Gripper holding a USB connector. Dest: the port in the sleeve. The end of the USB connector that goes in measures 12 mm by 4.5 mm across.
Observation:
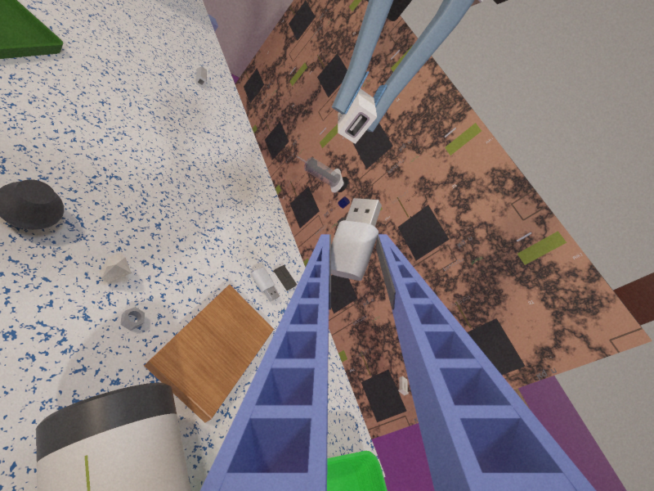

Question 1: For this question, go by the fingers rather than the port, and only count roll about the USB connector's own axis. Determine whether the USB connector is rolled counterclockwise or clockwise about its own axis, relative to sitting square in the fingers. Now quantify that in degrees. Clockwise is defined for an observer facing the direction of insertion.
counterclockwise, 28°
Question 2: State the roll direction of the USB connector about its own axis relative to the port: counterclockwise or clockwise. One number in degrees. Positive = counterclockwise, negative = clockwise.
-32
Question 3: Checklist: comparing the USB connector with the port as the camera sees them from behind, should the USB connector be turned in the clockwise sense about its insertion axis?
No
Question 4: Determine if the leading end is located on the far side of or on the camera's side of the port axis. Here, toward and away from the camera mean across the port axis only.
far side
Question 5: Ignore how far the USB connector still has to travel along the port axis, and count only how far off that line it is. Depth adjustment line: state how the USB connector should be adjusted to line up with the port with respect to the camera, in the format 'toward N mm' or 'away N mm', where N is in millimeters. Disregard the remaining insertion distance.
toward 1 mm
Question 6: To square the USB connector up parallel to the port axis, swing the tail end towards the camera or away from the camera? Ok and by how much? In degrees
towards, 23°
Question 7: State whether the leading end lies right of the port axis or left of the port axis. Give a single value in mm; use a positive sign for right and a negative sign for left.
+2
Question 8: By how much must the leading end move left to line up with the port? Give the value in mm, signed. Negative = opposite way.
+2
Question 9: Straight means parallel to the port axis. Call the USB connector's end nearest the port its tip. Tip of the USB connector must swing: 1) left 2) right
1
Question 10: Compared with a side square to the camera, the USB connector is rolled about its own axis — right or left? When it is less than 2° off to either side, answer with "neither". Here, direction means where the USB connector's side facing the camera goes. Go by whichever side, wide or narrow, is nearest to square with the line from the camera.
left
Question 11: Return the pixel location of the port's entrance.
[357, 125]
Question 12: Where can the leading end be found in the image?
[367, 201]
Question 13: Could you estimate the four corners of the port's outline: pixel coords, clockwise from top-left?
[360, 113], [368, 118], [354, 136], [346, 131]
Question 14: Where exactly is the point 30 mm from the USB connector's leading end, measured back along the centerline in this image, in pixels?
[345, 266]
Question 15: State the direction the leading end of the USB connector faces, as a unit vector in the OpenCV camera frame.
[0.33, -0.90, 0.29]
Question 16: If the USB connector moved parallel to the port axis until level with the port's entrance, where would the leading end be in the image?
[360, 126]
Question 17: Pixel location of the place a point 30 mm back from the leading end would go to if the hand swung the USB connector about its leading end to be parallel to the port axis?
[372, 254]
